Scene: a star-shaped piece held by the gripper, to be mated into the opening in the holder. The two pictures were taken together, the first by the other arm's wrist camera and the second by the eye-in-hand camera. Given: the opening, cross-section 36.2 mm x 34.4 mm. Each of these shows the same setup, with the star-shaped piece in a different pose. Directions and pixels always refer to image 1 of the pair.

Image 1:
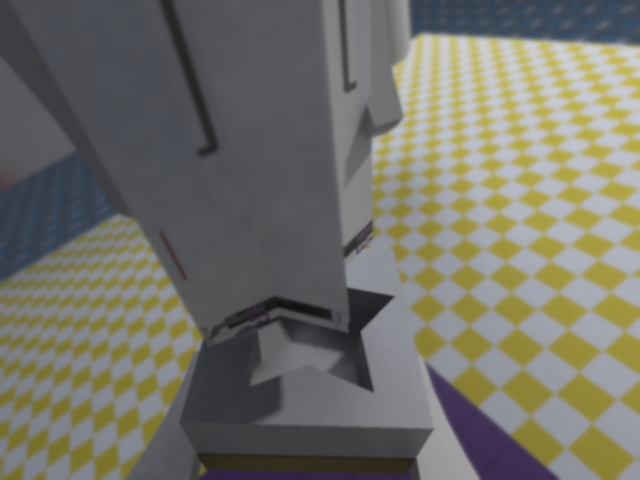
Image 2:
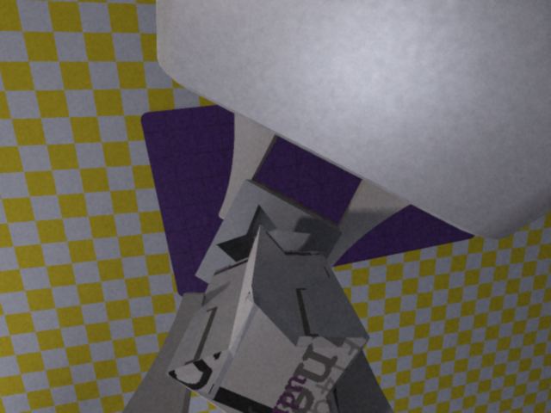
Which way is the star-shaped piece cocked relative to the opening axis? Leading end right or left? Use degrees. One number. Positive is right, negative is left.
8
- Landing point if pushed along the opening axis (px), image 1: (284, 305)
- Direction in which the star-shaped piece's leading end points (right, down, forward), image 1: [0.12, 0.74, 0.66]
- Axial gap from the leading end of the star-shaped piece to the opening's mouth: 9.0 mm

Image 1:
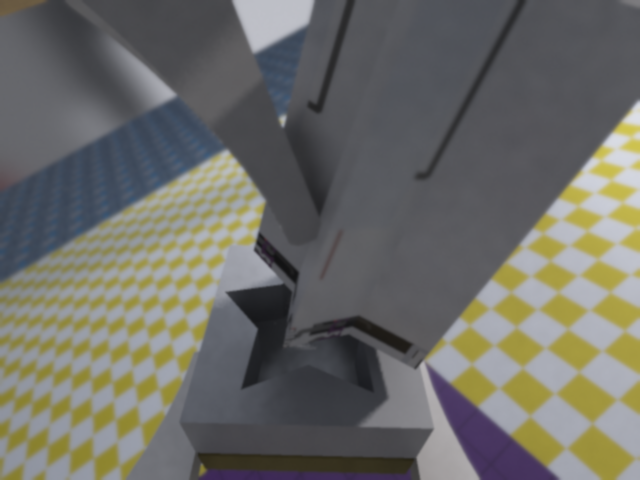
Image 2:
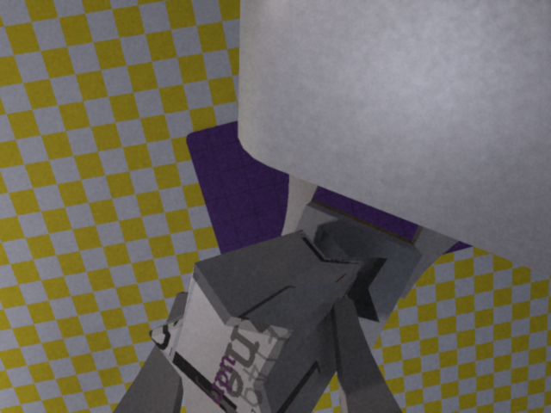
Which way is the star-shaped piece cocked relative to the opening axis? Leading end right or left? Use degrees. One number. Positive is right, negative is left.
-15
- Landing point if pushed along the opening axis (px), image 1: (339, 311)
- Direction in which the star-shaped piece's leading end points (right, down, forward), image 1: [-0.28, 0.75, 0.59]
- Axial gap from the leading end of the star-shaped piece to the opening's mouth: 5.6 mm

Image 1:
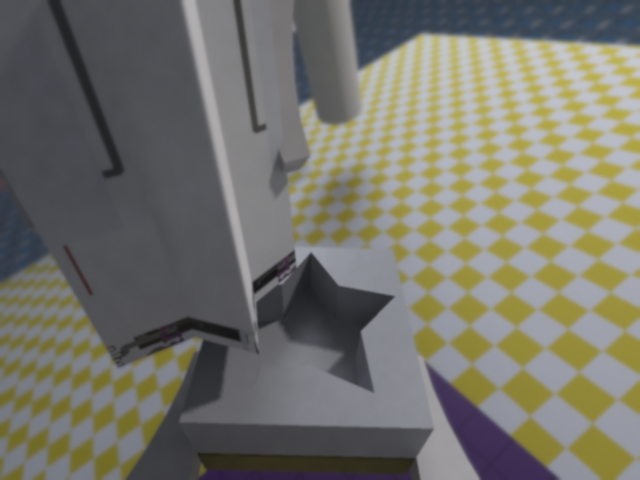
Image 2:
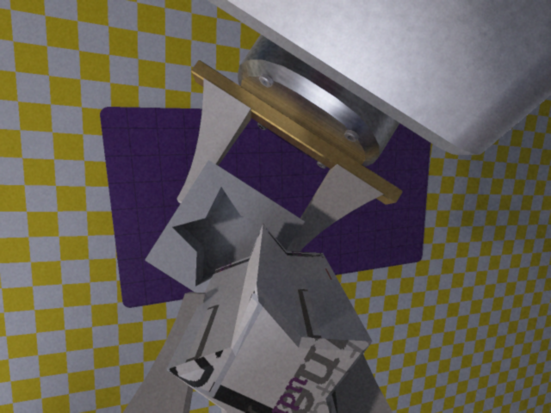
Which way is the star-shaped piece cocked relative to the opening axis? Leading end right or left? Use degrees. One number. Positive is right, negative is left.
3
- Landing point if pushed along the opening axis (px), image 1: (209, 310)
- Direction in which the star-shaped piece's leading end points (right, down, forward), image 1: [0.06, 0.82, 0.57]
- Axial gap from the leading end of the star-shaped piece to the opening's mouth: 3.3 mm

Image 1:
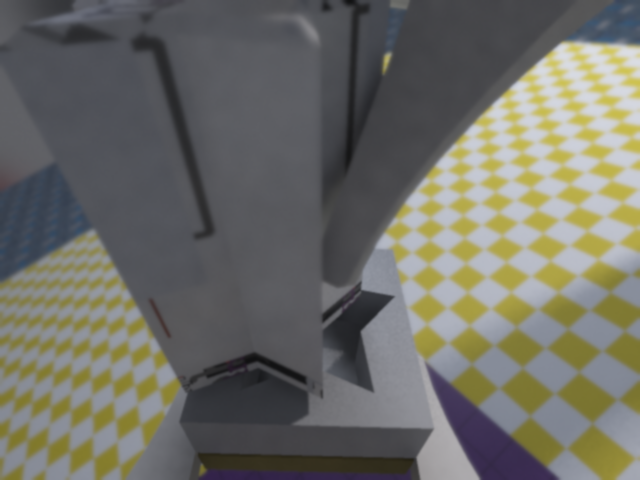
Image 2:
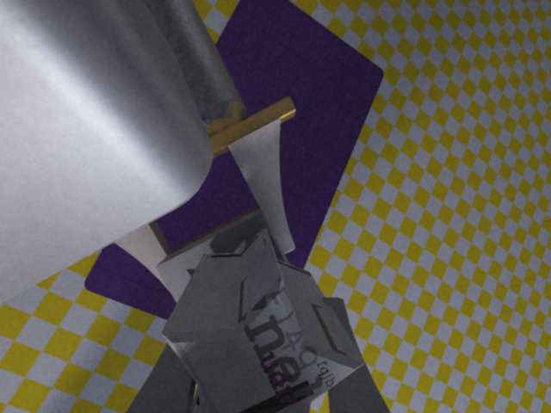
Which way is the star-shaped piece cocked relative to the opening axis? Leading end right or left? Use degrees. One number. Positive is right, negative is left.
3
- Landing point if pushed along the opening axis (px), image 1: (268, 324)
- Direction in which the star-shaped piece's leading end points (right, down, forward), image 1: [0.03, 0.75, 0.66]
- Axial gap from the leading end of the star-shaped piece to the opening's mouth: 0.8 mm
